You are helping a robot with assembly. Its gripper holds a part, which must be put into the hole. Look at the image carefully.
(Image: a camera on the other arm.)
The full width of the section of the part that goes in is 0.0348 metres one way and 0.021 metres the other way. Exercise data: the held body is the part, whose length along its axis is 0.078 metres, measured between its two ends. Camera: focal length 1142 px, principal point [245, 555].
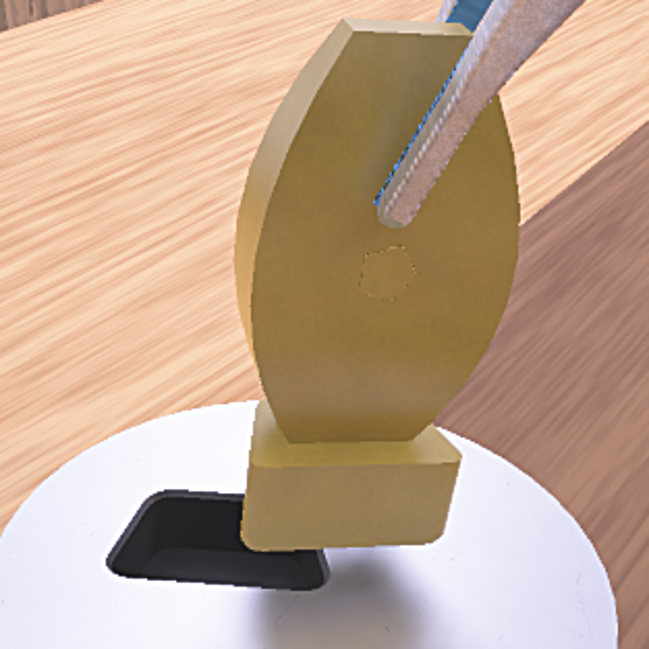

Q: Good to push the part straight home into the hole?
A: No. Tilt the part's top 3° to the left and 4° toward the viewer, pivoting on its lower end. Twist it 14° clockwise, as seen from its top. Move the part 0.0191 m to the left and 0.0023 m away from the viewer. Then guide it straight in.
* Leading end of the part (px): [332, 512]
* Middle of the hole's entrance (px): [222, 536]
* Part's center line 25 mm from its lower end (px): [352, 385]
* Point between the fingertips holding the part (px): [384, 183]
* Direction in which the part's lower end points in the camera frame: [-0.08, 0.78, 0.62]
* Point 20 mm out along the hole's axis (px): [222, 446]
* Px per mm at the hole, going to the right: 5.6
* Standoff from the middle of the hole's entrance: 0.0086 m
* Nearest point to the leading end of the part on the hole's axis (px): [222, 499]
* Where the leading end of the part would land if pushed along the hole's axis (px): [328, 549]
